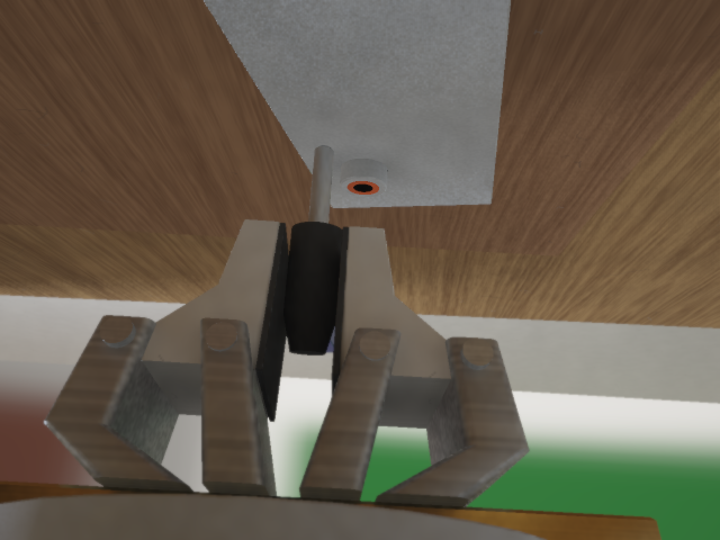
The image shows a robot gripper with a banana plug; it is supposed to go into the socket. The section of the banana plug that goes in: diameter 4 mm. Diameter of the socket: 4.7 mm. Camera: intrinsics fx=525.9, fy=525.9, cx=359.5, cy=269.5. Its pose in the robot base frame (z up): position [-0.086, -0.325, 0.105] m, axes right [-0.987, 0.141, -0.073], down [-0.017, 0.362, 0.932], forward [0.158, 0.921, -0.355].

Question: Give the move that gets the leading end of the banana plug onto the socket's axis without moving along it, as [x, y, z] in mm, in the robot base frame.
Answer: [-5.3, 19.2, -1.7]
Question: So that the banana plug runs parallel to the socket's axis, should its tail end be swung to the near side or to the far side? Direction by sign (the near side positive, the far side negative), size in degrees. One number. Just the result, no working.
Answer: 0.0
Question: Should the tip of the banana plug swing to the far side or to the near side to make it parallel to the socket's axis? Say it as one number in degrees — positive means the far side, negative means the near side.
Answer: 0.0
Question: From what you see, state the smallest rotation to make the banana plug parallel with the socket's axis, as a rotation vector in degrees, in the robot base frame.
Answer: [0, 0, 0]
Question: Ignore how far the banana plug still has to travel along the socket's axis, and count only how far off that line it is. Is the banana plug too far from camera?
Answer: No
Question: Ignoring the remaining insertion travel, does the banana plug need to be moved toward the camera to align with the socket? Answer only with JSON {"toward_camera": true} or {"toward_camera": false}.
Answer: {"toward_camera": false}
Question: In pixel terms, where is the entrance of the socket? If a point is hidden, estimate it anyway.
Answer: [363, 187]
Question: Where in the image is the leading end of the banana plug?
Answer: [324, 148]
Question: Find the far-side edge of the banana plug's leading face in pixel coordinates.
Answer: [324, 151]
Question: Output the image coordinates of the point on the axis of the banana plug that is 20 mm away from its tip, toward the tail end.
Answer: [316, 240]
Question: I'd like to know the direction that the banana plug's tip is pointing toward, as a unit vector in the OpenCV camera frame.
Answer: [0.06, -0.96, 0.28]
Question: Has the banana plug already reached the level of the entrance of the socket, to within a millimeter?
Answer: Yes
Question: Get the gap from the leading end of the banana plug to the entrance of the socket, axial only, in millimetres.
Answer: 0.1
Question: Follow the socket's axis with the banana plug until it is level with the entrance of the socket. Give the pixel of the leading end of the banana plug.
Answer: [324, 147]
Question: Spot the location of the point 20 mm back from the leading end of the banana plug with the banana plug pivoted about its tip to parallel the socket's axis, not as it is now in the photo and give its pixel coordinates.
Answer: [316, 240]
